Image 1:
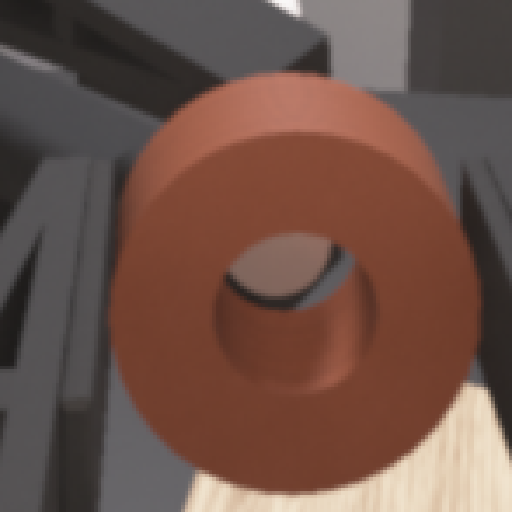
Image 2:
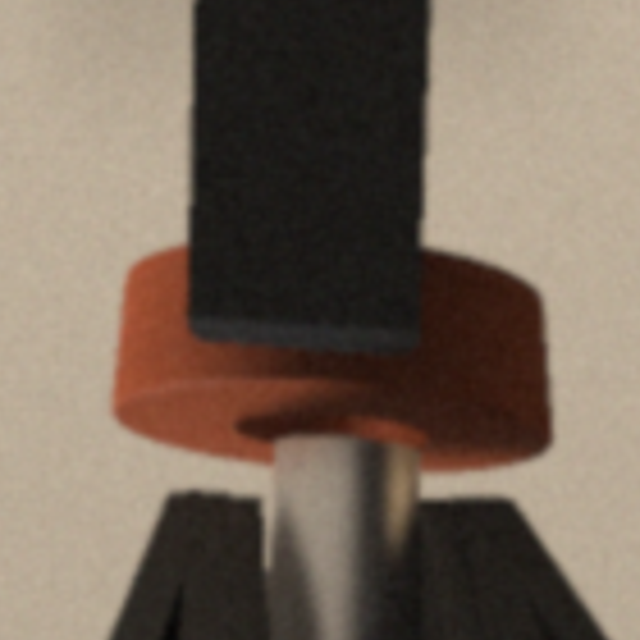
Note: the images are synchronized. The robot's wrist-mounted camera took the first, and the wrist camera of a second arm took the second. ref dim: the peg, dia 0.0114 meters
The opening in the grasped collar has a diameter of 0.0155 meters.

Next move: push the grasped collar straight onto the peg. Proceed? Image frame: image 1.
Yes. It's lined up and straight, so slide it straight on.
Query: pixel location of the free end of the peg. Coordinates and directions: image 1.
(276, 242)
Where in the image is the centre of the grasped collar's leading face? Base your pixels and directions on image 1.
(284, 238)
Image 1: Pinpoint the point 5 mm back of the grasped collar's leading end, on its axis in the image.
(290, 274)
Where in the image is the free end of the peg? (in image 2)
(346, 450)
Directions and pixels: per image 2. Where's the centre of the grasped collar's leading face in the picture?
(329, 433)
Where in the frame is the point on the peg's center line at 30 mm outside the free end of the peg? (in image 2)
(350, 72)
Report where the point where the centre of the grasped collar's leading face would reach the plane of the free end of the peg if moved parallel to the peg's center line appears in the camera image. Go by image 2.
(329, 450)
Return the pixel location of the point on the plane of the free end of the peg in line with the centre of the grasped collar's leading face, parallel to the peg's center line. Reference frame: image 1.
(283, 229)
